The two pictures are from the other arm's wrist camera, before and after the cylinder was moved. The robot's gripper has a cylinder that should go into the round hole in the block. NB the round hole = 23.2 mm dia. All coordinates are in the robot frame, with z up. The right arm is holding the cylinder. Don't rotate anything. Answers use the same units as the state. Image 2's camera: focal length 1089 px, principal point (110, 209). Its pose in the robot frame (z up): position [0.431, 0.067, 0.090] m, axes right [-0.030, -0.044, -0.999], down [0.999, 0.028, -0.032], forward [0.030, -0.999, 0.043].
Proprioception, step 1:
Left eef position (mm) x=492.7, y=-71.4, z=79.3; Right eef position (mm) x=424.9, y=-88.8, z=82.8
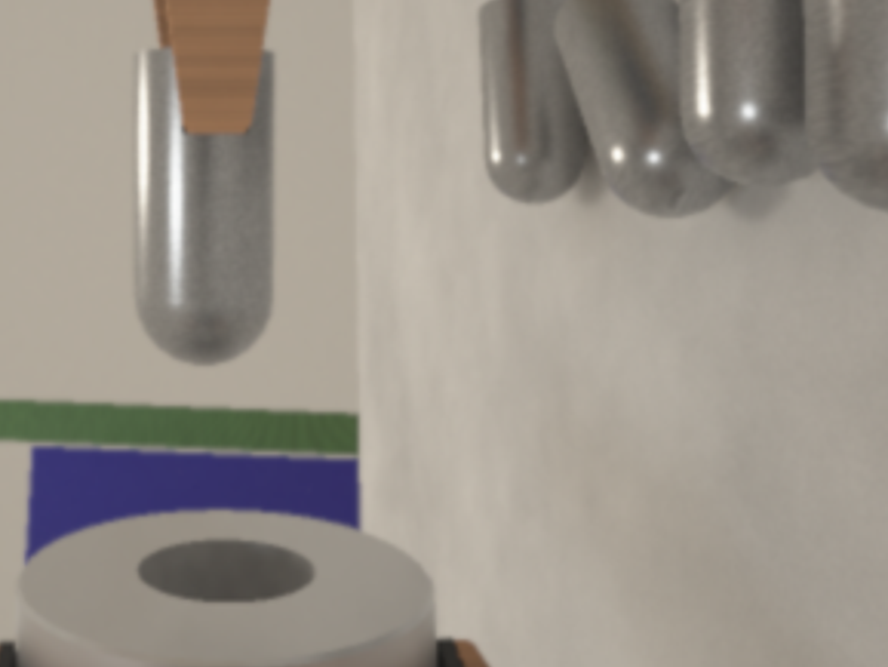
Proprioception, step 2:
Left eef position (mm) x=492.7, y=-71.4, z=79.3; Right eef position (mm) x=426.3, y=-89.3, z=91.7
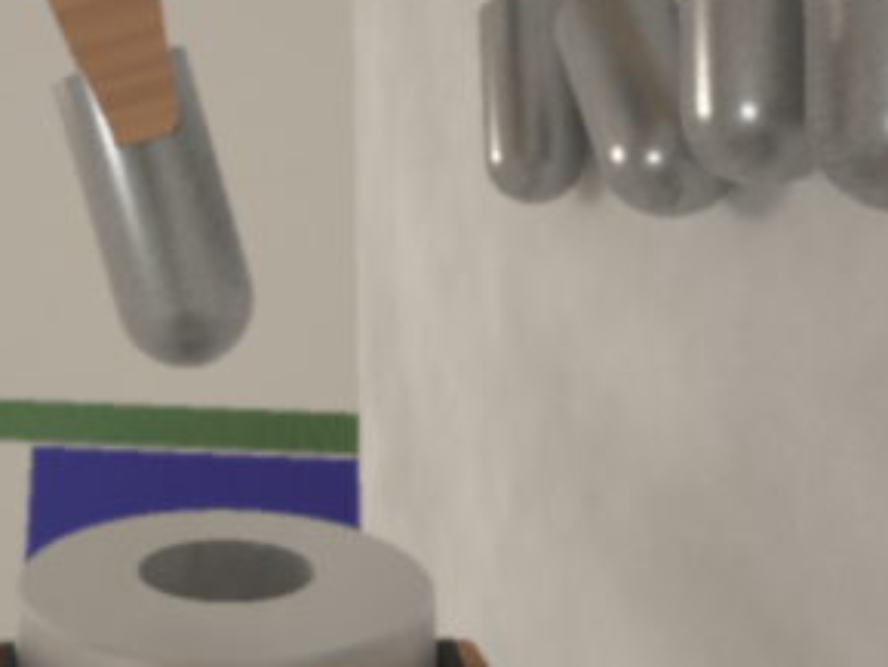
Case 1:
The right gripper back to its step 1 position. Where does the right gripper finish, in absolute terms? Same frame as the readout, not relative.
x=424.9, y=-88.8, z=82.8
